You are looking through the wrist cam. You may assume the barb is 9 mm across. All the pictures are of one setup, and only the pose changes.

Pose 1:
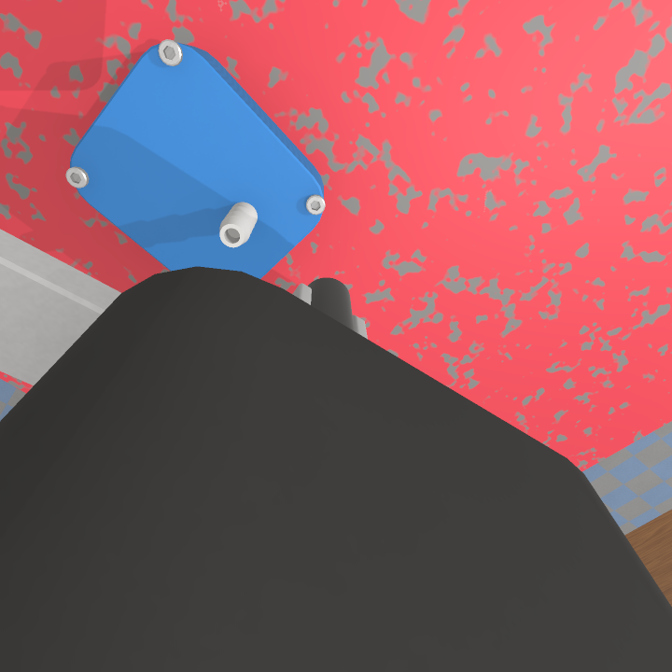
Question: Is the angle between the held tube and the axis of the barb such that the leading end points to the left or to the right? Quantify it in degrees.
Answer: 0°
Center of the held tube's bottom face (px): [326, 299]
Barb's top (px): [232, 235]
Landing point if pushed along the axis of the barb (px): [326, 287]
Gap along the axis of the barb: 8 mm

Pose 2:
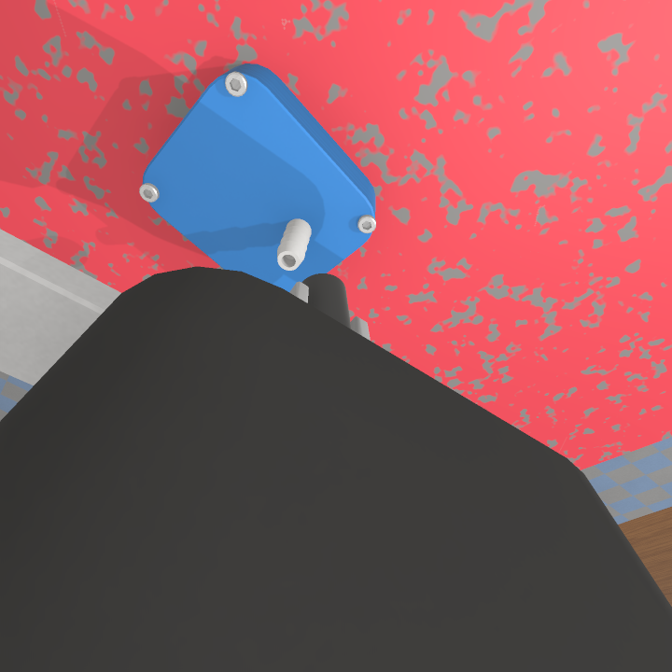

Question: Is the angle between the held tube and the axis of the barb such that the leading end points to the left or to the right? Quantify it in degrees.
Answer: Left, 10°
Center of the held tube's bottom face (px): [321, 292]
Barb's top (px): [288, 261]
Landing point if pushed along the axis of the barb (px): [326, 266]
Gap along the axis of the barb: 14 mm

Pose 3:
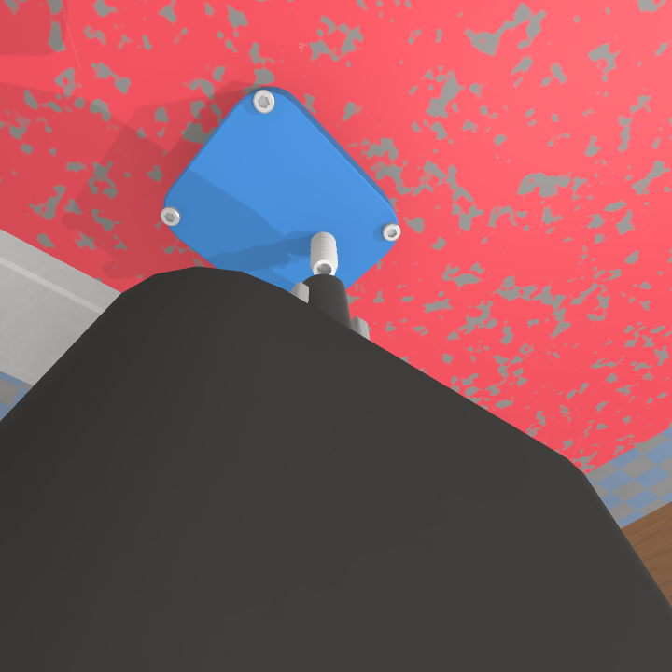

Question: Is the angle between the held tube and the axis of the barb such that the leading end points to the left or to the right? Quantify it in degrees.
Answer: Left, 2°
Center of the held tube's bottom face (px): [322, 293]
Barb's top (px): [324, 270]
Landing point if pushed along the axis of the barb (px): [321, 273]
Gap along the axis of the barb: 13 mm

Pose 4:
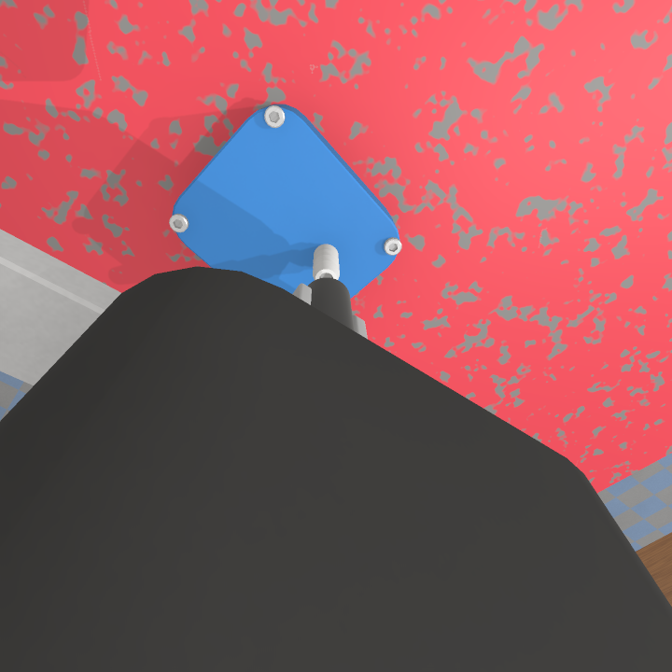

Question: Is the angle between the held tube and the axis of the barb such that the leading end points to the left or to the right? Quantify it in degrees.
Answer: 0°
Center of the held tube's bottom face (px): [326, 299]
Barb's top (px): [326, 279]
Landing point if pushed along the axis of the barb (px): [326, 279]
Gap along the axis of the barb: 14 mm

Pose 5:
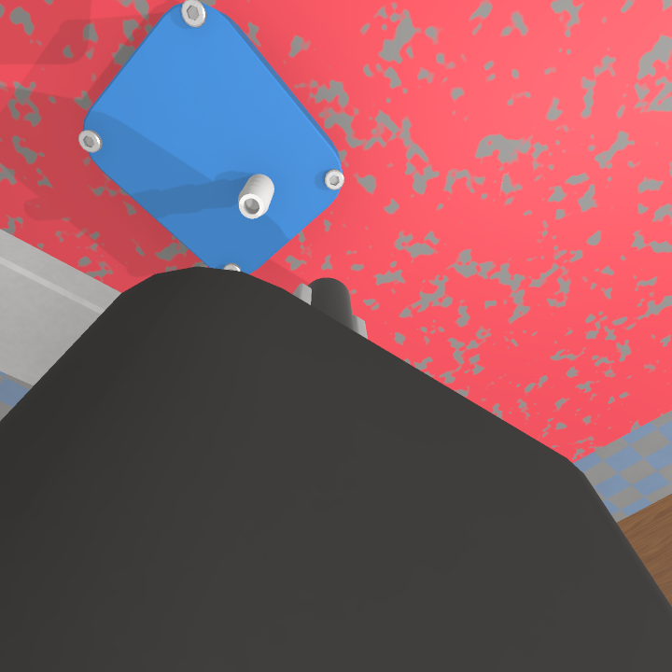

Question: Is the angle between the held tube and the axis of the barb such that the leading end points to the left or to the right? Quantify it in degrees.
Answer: Right, 1°
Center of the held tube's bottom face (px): [326, 299]
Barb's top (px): [251, 206]
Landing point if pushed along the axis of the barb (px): [326, 283]
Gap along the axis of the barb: 11 mm

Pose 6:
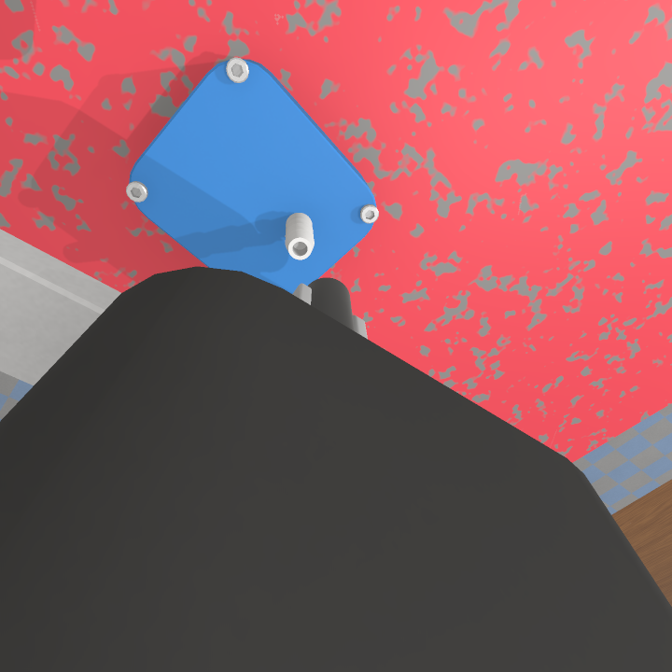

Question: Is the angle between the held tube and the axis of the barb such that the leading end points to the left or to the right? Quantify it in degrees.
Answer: Right, 3°
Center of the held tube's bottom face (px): [326, 299]
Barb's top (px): [300, 248]
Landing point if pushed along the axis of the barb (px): [323, 281]
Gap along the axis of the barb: 12 mm

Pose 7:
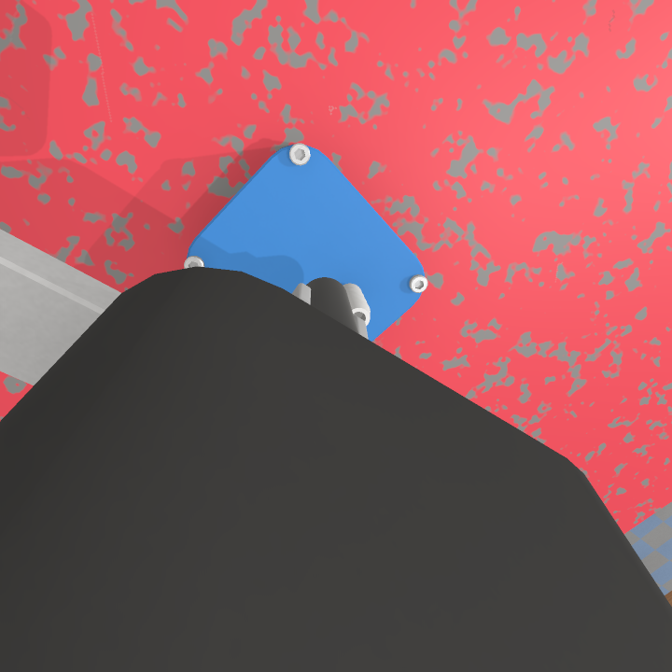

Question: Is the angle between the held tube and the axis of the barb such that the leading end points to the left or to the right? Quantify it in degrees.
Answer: Right, 2°
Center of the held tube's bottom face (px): [323, 299]
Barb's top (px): [358, 318]
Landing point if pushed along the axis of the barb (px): [323, 298]
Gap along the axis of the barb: 1 mm

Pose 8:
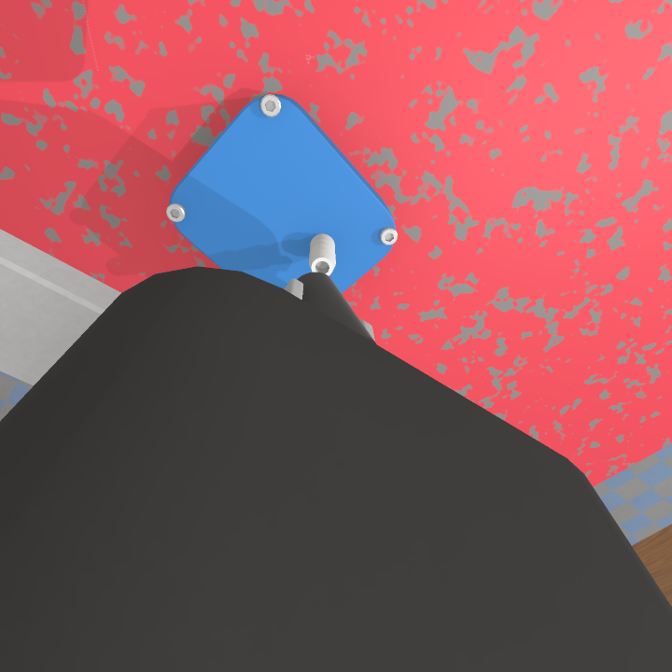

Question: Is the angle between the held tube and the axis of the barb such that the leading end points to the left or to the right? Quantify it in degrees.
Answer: Left, 20°
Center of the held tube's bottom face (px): [311, 292]
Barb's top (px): [322, 267]
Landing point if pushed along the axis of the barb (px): [312, 269]
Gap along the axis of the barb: 17 mm
